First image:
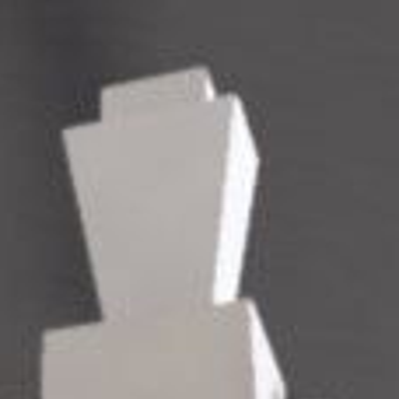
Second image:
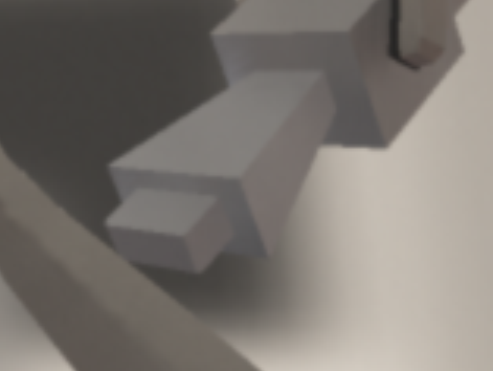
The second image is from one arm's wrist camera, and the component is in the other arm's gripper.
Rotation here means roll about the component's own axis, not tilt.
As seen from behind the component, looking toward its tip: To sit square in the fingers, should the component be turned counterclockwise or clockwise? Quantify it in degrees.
clockwise, 17 degrees
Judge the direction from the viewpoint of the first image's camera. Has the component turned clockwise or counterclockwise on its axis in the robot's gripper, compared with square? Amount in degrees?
counterclockwise, 17 degrees
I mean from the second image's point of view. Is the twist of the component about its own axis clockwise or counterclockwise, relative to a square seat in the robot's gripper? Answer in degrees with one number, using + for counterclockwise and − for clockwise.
-17
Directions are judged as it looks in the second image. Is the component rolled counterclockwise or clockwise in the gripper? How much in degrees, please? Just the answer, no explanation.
clockwise, 17 degrees
